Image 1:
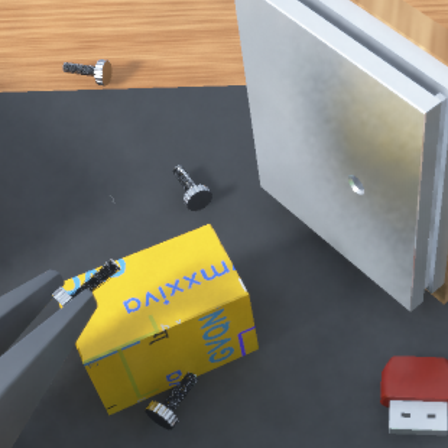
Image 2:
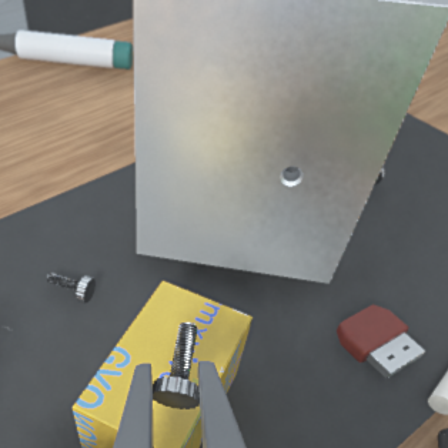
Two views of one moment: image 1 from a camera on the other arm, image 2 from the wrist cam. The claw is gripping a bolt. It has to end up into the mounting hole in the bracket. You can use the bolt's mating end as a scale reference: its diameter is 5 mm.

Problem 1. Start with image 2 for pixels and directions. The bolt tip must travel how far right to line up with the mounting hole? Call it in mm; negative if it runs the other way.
+25
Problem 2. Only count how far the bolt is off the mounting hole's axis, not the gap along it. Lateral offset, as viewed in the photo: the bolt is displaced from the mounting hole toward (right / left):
Left
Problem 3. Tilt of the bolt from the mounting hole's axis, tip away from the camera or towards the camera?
towards
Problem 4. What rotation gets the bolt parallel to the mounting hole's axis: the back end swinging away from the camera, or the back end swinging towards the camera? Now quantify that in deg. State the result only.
9.4 degrees towards
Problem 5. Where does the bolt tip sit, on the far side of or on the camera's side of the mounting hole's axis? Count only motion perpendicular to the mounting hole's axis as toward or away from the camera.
camera's side
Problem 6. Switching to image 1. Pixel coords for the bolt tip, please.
[116, 264]
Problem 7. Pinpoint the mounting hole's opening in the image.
[356, 184]
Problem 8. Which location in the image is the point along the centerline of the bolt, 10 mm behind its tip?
[91, 285]
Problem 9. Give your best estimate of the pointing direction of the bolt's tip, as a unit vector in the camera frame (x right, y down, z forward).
[0.69, -0.66, 0.30]
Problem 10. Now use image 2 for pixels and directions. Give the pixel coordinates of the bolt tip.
[188, 326]
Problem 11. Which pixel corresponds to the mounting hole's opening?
[291, 176]
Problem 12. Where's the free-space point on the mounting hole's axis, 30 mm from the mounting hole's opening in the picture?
[288, 231]
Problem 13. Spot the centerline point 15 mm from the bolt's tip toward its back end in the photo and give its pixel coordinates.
[178, 379]
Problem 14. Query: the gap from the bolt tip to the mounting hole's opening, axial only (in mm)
81
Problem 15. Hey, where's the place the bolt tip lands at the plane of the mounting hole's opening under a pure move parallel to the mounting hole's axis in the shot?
[223, 151]
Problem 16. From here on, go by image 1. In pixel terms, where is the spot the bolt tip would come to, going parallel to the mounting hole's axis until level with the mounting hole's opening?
[305, 133]
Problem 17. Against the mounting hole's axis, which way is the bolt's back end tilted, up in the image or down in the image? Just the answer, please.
down
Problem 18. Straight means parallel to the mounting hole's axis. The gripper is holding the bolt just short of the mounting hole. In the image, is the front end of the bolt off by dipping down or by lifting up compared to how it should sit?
up
